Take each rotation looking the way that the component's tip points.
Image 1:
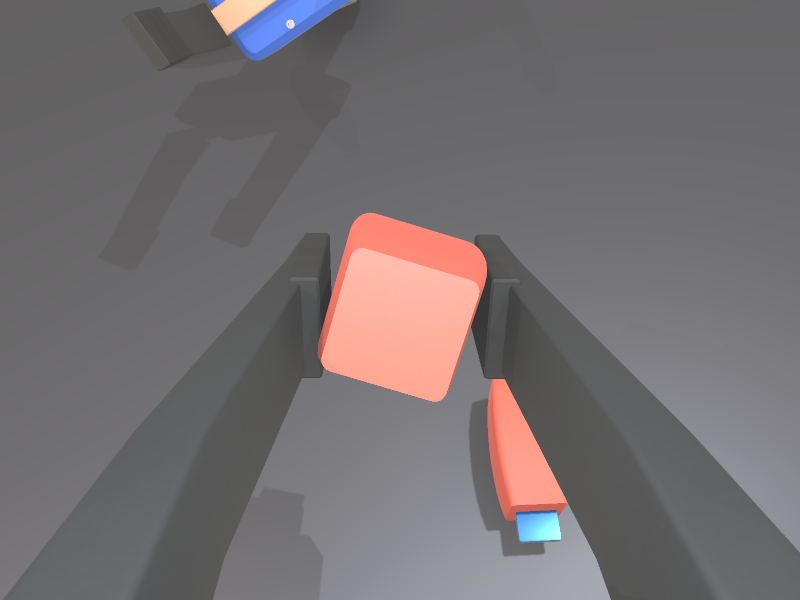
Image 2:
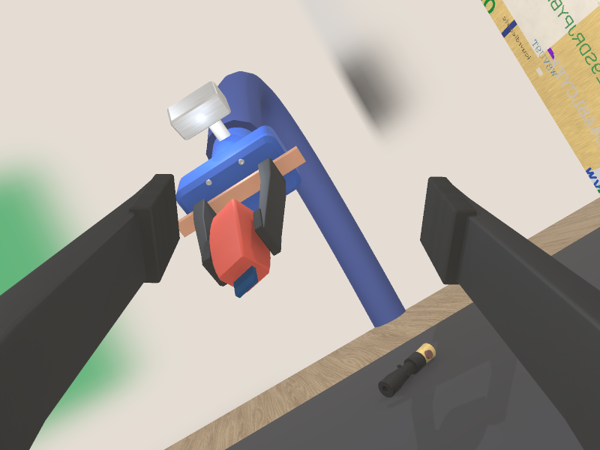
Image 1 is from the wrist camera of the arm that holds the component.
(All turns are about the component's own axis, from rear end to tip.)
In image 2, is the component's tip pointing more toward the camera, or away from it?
toward
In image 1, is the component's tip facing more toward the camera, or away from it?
away
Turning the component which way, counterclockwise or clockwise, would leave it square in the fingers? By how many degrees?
counterclockwise, 16°
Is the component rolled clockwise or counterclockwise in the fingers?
clockwise
